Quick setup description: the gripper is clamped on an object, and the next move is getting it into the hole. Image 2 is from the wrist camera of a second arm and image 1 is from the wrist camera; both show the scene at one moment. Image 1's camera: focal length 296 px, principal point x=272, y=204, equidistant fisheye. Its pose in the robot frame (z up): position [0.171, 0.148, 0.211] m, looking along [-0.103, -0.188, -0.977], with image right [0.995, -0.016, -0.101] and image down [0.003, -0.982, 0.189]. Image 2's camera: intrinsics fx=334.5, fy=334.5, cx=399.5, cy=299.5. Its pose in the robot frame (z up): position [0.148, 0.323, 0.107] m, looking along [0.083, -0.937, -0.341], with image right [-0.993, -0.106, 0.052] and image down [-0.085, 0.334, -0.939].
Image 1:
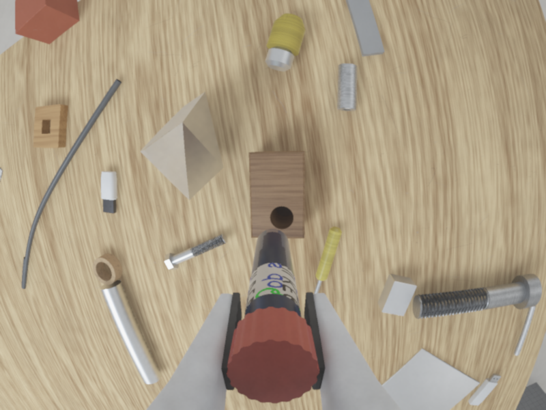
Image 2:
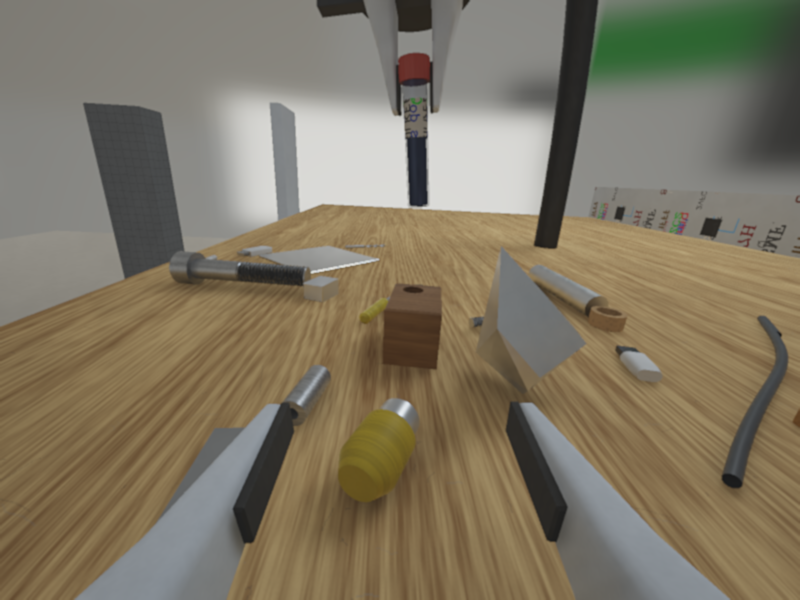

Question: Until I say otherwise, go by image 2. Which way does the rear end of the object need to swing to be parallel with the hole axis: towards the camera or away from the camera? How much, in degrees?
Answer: 0 degrees

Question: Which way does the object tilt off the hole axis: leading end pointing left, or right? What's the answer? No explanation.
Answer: Right

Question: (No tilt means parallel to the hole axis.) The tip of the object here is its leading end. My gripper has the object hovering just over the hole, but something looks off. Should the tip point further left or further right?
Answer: Further left.
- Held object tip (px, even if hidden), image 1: x=272, y=243
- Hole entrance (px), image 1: x=281, y=217
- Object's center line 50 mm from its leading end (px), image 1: x=272, y=302
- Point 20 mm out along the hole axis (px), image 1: x=279, y=226
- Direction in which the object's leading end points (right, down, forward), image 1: [0.00, -0.19, 0.98]
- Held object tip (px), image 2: x=418, y=206
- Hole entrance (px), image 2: x=413, y=289
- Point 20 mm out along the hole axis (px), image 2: x=415, y=261
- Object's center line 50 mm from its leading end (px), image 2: x=415, y=116
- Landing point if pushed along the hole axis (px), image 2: x=412, y=290
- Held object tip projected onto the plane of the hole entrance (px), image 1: x=281, y=215
